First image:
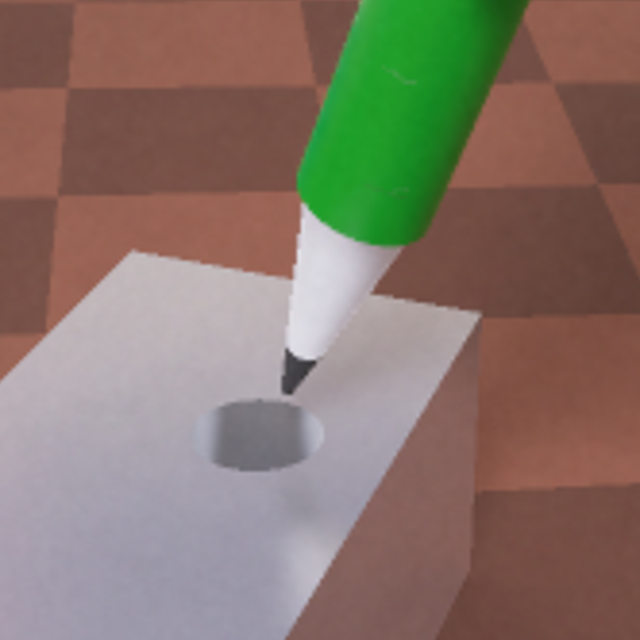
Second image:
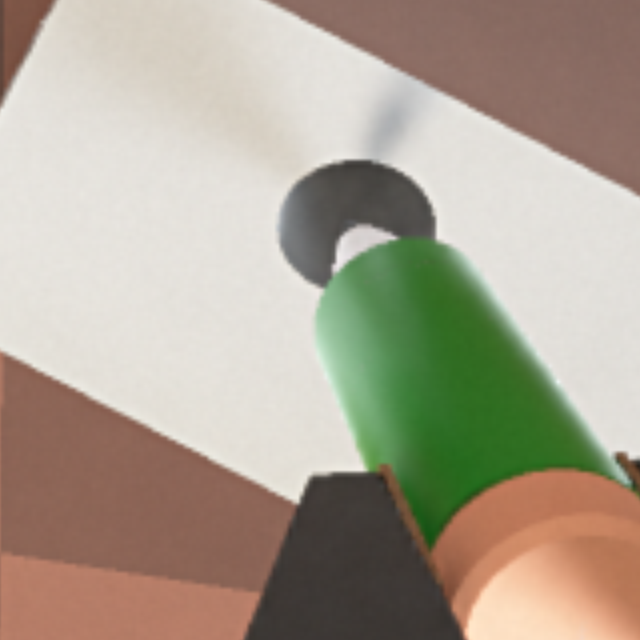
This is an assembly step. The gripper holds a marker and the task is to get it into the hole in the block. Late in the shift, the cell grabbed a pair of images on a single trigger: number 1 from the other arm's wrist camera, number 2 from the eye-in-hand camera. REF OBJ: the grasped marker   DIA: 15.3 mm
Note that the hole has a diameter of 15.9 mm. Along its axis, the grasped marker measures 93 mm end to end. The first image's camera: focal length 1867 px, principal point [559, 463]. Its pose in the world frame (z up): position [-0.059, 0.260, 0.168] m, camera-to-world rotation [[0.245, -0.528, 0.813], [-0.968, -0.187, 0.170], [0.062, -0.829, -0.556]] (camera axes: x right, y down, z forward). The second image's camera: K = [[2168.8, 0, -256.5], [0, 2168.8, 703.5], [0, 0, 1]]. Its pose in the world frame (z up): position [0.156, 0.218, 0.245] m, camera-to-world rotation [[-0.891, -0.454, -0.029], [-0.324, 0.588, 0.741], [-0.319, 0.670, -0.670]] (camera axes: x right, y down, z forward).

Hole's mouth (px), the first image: [257, 434]
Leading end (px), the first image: [287, 390]
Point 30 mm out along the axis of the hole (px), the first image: [249, 209]
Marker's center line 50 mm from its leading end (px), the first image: [422, 56]
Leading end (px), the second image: [349, 227]
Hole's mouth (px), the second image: [355, 229]
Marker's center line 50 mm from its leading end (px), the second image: [445, 399]
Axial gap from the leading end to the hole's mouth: 5.9 mm
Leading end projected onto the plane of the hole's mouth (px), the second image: [357, 197]
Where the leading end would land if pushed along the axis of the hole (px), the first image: [288, 431]
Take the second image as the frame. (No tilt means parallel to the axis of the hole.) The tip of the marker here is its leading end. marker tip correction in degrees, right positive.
12
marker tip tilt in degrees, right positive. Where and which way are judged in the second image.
-12
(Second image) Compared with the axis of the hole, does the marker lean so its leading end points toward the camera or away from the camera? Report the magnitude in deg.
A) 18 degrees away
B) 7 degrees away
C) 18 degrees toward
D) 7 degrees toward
A
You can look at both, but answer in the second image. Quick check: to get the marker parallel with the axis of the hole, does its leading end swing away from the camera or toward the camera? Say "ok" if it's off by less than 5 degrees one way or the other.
Toward
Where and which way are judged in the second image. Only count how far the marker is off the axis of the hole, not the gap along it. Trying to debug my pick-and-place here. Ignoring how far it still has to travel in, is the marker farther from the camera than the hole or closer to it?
Closer
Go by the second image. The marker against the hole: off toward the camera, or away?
toward the camera
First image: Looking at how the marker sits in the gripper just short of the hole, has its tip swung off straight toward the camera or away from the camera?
Its tip has swung 14° away from the camera.
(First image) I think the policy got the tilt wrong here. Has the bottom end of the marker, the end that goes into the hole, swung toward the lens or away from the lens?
away
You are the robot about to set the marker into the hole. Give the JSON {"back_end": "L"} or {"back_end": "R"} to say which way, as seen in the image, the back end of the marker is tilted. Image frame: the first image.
{"back_end": "R"}
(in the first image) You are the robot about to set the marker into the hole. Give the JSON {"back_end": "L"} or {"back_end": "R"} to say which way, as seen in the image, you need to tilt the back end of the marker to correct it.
{"back_end": "L"}
